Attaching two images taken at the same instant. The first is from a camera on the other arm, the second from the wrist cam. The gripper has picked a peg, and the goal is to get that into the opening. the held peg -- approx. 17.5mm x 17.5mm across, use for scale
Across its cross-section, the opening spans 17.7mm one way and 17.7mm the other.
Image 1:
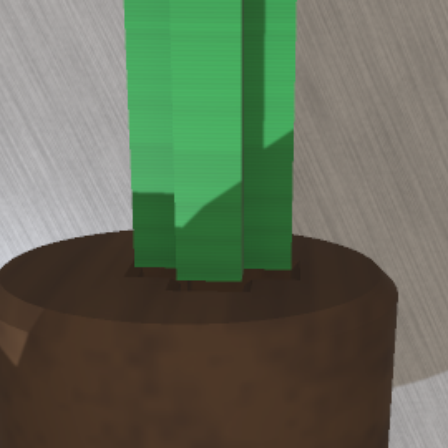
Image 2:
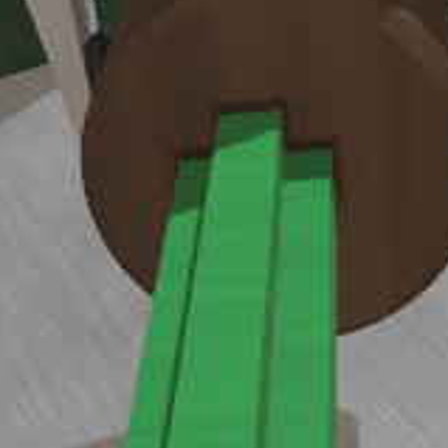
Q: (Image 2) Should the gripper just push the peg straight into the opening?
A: Yes. It's lined up and straight, so slide it straight in.
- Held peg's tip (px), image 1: [215, 260]
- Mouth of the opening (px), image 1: [214, 268]
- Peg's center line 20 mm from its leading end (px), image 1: [213, 78]
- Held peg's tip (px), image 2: [258, 181]
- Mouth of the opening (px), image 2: [259, 178]
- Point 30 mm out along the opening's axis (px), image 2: [247, 299]
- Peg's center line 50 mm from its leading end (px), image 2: [237, 408]
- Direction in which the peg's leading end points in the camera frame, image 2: [-0.03, -0.51, 0.86]
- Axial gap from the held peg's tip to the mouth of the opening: 1 mm
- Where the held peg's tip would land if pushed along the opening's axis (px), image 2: [259, 178]
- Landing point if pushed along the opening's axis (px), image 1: [215, 268]
